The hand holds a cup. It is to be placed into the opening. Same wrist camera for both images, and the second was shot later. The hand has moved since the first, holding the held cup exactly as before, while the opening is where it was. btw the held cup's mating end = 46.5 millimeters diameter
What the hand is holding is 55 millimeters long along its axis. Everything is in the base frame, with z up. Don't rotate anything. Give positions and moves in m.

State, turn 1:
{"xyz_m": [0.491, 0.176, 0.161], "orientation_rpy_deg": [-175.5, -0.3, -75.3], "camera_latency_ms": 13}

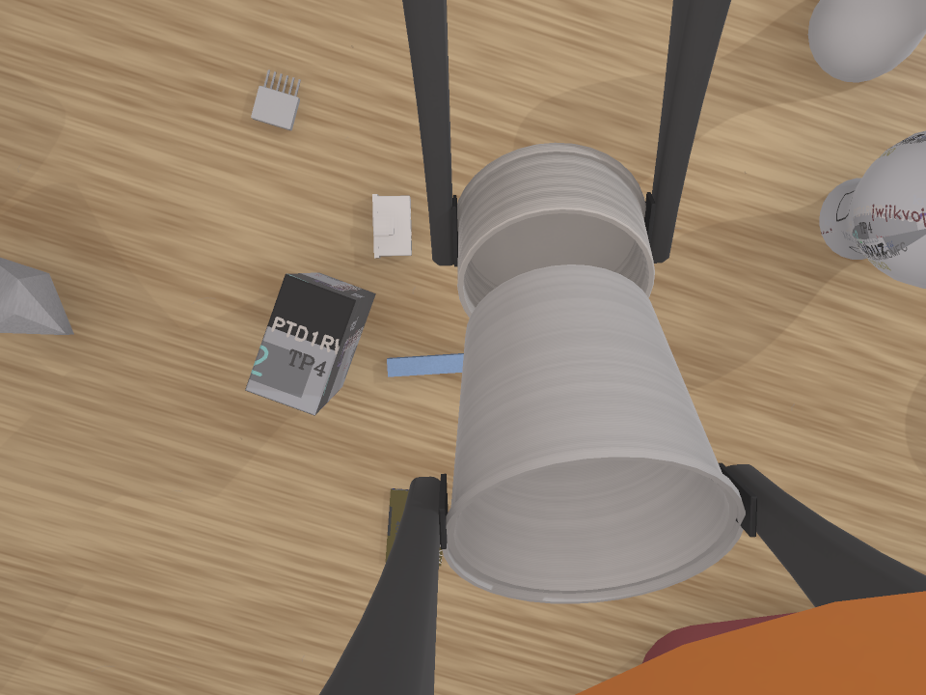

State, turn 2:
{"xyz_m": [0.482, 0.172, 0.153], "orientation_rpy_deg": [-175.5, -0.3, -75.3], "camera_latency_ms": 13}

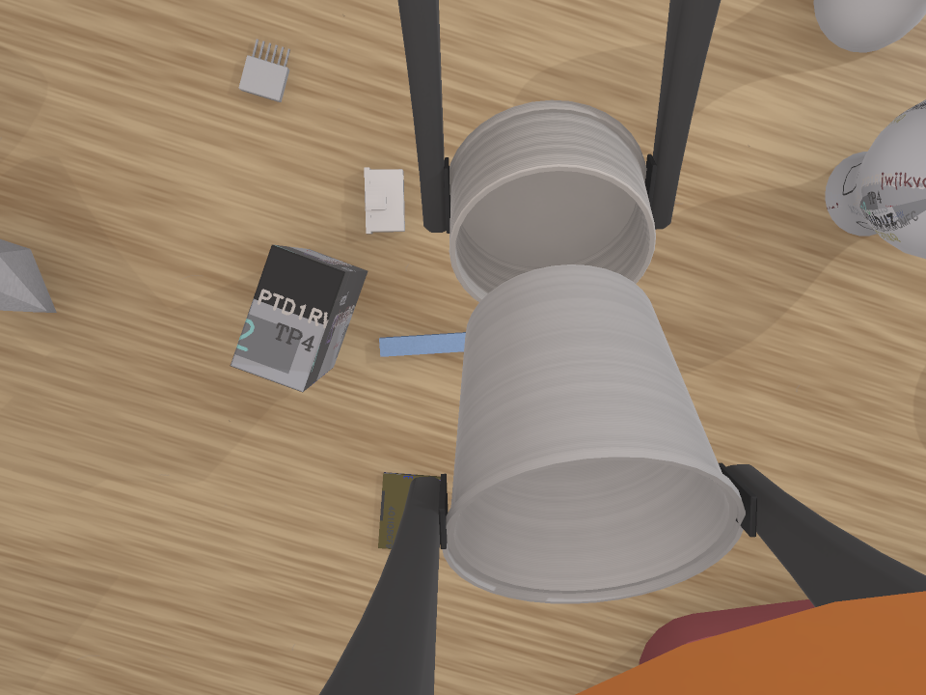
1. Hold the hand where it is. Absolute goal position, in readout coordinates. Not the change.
[0.482, 0.172, 0.153]
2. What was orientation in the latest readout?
[-175.5, -0.3, -75.3]
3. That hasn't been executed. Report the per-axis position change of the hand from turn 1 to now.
[-0.009, -0.004, -0.008]
